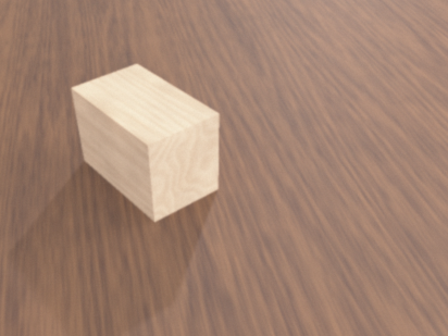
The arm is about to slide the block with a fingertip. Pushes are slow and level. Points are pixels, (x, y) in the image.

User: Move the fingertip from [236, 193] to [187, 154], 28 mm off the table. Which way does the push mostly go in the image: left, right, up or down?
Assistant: left

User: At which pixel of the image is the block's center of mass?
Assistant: [145, 139]

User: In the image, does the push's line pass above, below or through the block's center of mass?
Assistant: Above it

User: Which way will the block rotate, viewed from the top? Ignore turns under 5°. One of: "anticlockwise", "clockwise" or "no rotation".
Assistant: anticlockwise
